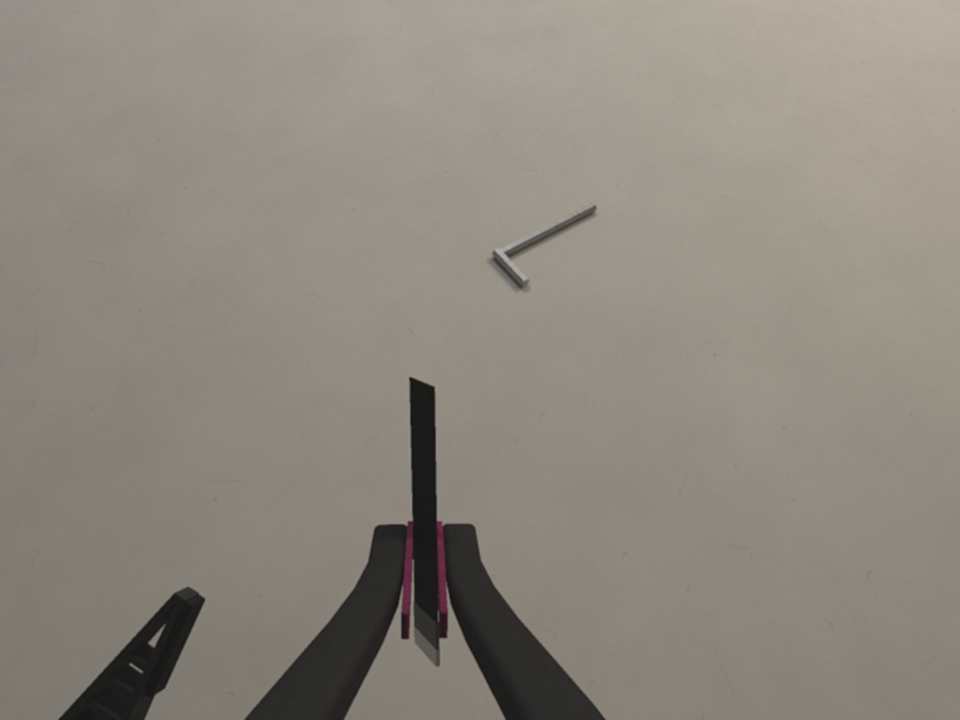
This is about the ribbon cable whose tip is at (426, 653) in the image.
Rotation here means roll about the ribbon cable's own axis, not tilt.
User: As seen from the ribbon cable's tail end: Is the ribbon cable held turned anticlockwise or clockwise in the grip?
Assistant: anticlockwise

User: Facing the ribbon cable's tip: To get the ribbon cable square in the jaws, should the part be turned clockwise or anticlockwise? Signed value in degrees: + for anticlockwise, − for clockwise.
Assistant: 27

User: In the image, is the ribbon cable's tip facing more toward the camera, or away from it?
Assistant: away

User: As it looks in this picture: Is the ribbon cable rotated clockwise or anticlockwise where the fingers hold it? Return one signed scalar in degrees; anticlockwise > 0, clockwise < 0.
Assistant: 27

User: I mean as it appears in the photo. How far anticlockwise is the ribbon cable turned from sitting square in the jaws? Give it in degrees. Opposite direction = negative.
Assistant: 27
